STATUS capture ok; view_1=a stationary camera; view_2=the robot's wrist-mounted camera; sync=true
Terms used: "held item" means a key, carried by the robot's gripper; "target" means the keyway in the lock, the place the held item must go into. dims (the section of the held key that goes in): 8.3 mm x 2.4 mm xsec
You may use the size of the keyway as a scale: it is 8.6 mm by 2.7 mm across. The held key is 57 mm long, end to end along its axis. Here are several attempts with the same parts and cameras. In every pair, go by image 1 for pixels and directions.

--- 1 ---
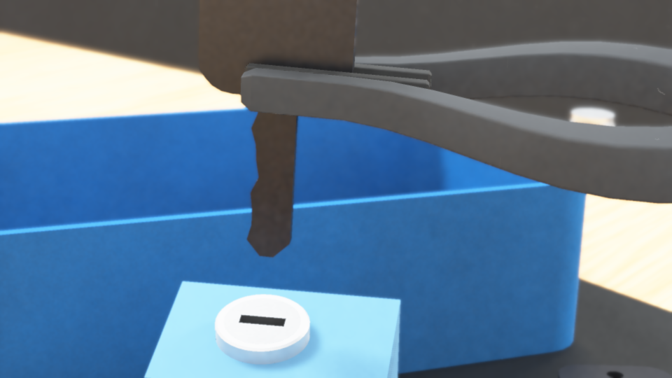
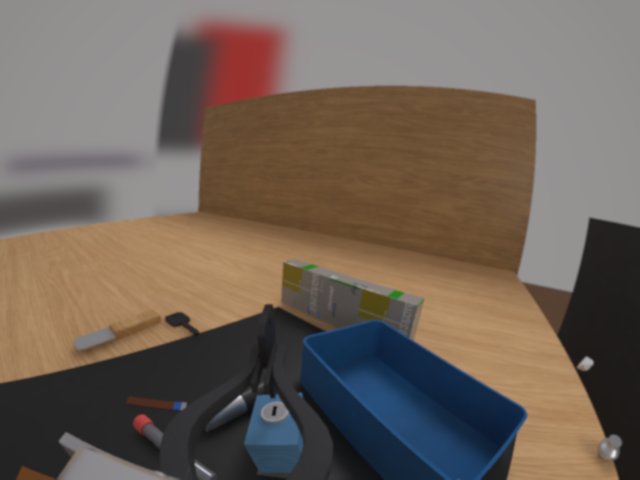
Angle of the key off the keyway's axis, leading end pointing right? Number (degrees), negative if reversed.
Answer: -4

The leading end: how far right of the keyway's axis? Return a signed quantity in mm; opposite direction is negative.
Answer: +1.2

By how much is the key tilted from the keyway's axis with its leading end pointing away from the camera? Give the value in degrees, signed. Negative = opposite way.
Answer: -9

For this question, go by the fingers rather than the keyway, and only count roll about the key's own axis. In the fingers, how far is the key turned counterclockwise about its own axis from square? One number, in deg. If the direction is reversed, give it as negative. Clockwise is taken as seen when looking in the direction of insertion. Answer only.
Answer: 0
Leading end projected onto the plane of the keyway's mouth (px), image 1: x=268, y=312

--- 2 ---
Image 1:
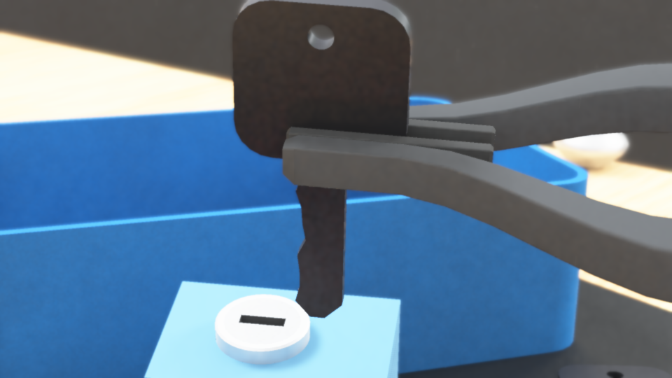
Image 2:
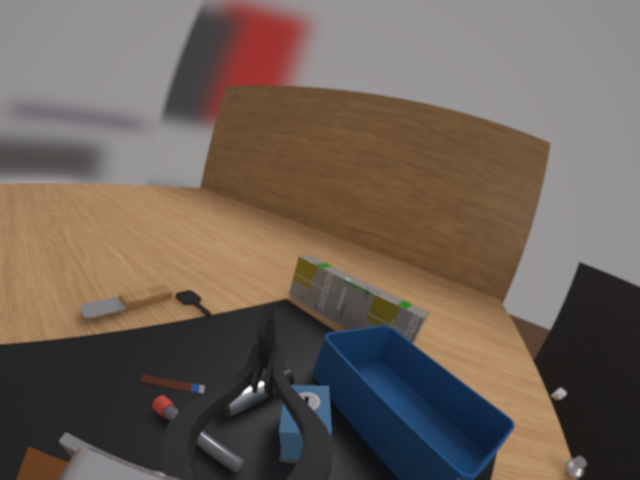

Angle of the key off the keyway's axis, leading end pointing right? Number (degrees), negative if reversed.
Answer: -1

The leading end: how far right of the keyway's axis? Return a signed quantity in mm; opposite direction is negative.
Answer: +9.8

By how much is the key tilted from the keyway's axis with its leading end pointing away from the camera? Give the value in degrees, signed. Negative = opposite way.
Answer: 0

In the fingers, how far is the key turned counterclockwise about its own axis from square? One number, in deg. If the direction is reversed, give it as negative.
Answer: 0

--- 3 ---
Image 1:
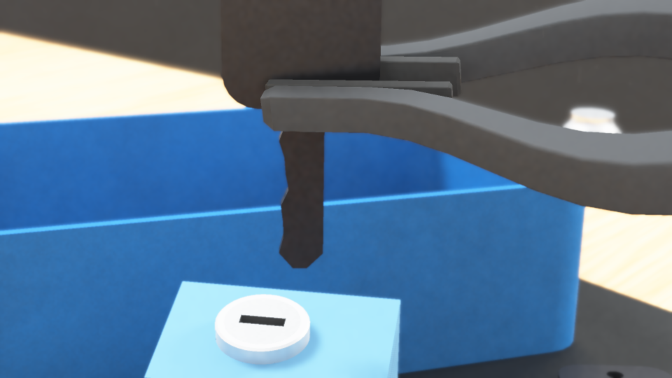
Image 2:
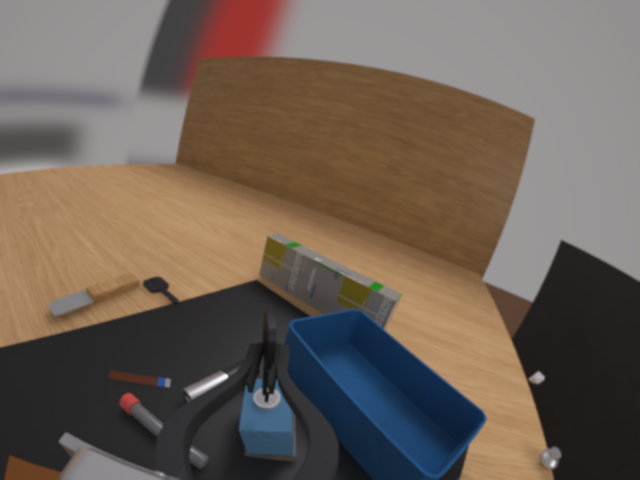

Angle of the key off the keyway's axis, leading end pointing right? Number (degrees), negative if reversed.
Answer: -1

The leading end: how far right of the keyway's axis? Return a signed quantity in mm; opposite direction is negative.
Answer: +7.0

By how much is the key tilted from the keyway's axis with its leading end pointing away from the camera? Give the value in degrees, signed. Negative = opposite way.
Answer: -8

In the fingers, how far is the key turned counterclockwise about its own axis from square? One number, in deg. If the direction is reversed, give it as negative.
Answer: +13
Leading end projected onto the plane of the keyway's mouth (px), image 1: x=300, y=323

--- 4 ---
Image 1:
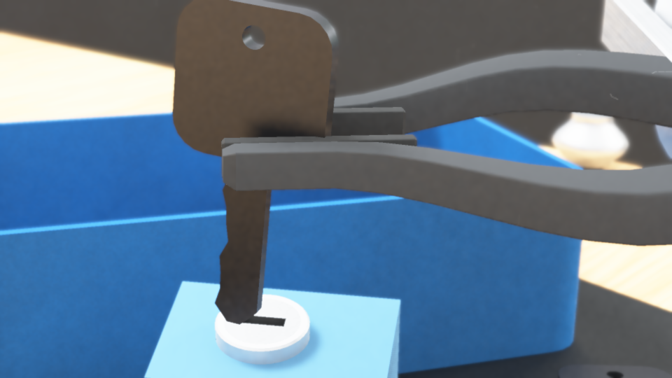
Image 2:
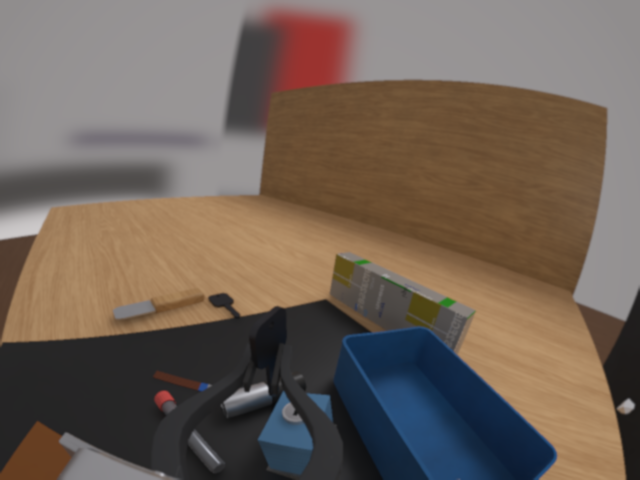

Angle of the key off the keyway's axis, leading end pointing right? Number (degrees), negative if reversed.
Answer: -6

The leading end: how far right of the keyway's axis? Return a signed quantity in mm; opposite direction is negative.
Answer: -4.8

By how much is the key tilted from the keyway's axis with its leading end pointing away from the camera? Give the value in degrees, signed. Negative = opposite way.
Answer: -8

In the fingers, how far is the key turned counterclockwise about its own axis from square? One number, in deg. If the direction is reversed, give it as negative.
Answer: -25
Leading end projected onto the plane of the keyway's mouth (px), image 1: x=237, y=362

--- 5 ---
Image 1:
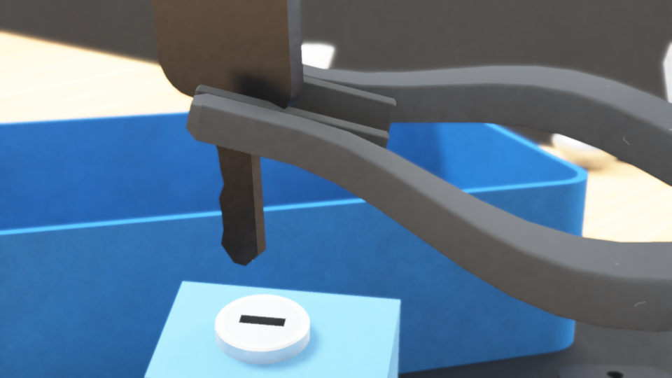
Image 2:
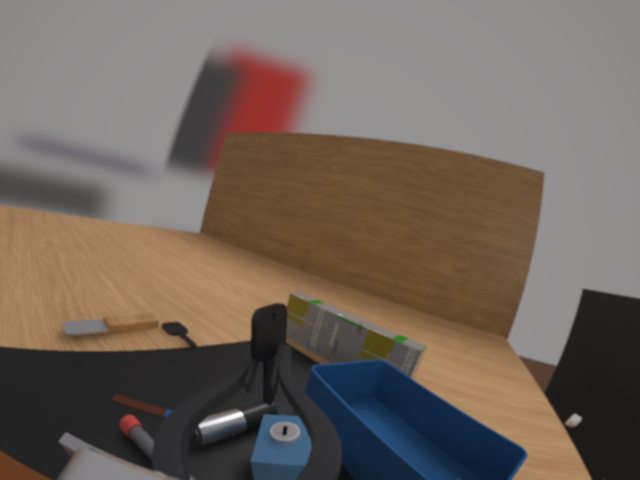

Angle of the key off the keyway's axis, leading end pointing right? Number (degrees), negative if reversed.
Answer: +2

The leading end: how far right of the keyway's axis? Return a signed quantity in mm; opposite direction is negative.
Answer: -3.1

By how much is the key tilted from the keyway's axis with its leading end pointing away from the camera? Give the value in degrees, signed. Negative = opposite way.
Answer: -3

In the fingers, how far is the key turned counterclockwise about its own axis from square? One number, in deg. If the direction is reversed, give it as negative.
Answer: -25
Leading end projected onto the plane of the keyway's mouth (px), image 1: x=246, y=346

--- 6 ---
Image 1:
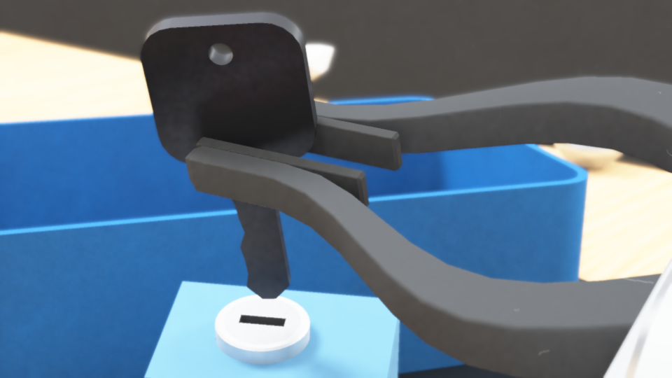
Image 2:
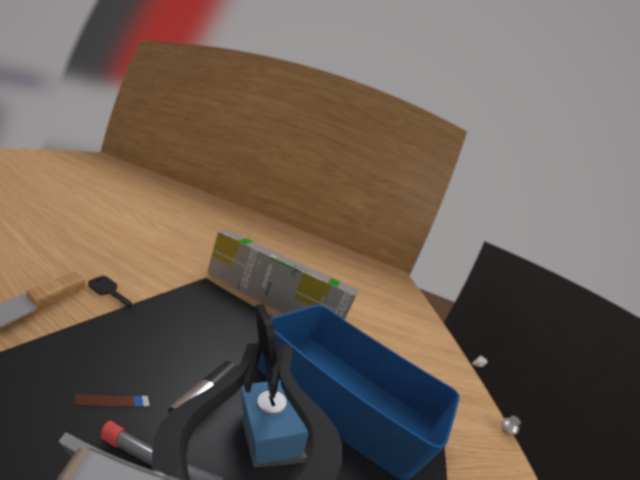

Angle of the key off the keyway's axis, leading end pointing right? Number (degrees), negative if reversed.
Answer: +8

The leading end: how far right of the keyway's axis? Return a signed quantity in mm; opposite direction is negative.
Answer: +1.6

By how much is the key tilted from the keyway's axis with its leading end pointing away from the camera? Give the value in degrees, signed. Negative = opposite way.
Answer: +4

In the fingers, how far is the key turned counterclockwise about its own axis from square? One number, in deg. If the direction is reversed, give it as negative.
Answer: +23
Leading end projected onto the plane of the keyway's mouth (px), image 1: x=270, y=323
